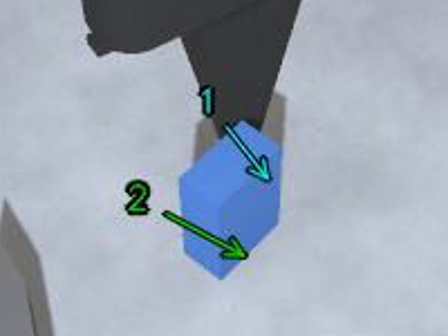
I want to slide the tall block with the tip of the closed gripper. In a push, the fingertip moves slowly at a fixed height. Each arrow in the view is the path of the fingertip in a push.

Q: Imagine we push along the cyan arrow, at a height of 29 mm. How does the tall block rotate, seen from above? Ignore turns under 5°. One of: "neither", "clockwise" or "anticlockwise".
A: clockwise
